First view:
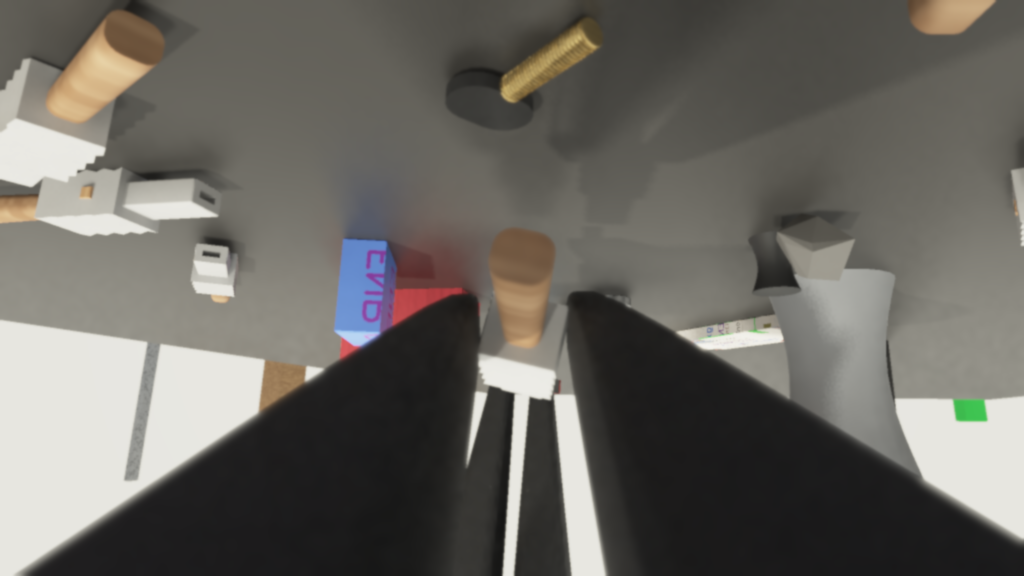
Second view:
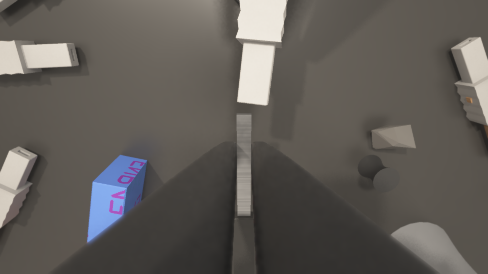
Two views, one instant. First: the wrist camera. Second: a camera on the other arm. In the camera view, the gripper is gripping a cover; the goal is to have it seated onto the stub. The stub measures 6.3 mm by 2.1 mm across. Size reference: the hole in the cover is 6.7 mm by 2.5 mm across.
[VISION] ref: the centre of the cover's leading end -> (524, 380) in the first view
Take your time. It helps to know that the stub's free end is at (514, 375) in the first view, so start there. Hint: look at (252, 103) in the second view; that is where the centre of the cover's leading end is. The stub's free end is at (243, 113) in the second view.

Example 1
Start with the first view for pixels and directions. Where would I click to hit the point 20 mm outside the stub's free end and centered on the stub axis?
(503, 372)
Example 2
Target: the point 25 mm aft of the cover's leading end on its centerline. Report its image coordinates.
(524, 361)
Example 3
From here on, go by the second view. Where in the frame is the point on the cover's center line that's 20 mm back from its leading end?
(258, 54)
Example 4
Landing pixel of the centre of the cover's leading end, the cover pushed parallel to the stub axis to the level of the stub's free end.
(252, 114)
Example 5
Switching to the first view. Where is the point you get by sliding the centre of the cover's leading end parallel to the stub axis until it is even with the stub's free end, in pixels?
(526, 381)
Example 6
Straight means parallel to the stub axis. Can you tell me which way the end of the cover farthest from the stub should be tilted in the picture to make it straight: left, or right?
Left
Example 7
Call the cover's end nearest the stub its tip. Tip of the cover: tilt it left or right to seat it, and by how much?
Right by 7.1°
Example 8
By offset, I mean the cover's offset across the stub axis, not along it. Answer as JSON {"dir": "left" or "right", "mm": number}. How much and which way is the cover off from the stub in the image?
{"dir": "right", "mm": 4}
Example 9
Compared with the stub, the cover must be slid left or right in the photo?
Left
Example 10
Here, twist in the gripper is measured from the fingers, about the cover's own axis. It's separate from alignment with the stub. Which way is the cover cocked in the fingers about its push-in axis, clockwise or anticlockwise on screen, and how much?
clockwise, 14.8°
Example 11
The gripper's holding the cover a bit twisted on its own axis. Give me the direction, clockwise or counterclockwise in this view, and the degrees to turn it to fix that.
Counterclockwise, 14.8°
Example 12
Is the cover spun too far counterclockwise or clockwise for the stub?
Clockwise
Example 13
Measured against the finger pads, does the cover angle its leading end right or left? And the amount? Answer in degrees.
0.0°
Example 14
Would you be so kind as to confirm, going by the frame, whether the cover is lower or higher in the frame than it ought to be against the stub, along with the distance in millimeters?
Lower, 2 mm
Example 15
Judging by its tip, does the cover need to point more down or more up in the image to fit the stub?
up
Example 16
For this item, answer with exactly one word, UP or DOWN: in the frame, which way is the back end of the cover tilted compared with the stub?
UP
